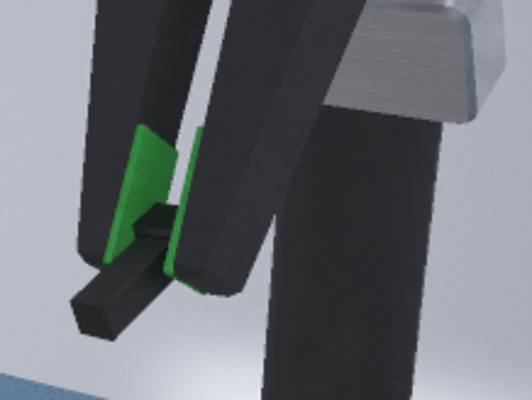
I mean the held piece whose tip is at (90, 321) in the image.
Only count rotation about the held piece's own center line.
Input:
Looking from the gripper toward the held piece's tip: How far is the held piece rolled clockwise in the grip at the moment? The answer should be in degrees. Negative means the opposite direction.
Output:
1
